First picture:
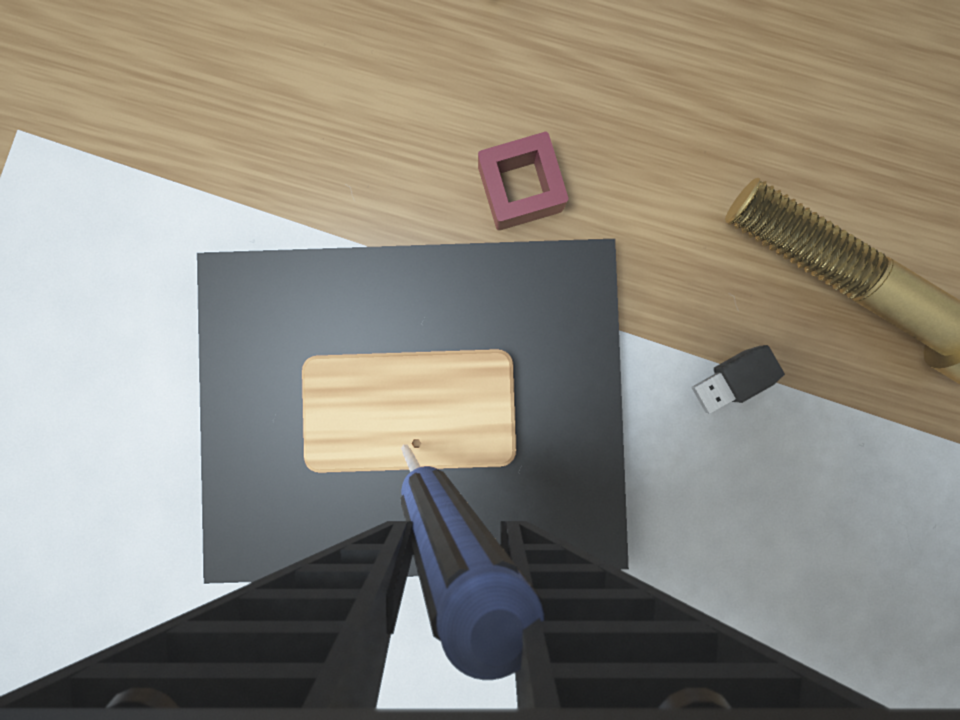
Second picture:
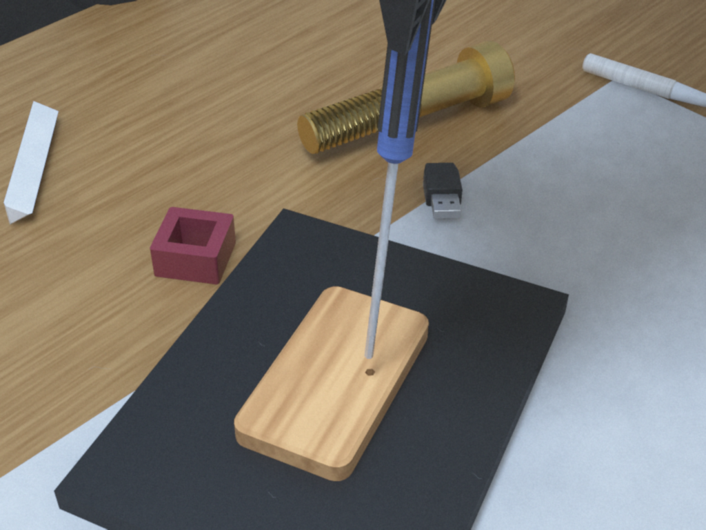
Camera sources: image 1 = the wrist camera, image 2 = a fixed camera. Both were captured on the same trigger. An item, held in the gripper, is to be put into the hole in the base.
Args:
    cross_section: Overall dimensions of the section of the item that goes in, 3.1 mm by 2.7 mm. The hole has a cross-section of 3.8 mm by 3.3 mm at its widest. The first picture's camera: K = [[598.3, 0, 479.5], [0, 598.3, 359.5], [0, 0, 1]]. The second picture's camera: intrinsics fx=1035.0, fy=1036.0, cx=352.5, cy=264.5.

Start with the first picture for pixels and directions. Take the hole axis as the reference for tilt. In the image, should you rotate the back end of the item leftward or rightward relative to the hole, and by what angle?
Leftward, 10°
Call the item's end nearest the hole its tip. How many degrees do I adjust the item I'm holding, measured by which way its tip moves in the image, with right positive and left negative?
10°
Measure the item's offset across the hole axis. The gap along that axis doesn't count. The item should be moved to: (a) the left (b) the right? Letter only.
b
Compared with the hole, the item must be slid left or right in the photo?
Right
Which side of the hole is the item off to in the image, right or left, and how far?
Left, 3 mm
